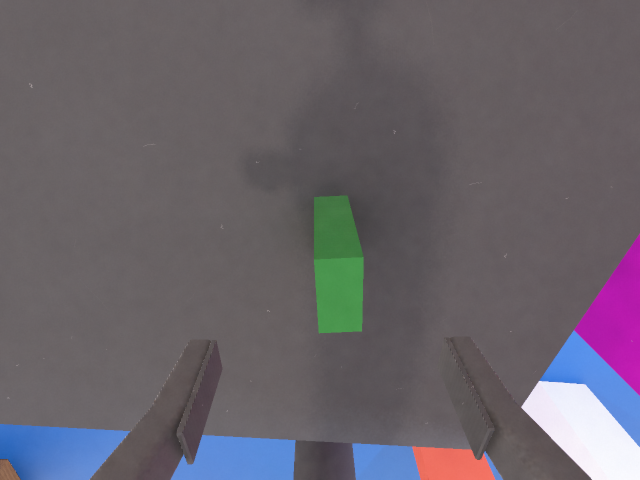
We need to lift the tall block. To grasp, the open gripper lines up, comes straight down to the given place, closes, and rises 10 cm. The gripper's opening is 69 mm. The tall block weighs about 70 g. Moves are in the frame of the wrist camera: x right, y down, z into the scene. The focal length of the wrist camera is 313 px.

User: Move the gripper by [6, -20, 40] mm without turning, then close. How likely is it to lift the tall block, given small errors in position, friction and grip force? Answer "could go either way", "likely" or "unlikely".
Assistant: unlikely

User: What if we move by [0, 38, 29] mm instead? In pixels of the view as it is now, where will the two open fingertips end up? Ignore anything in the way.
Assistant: [243, 421] and [412, 418]

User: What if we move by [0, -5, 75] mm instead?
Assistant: [263, 294] and [388, 293]
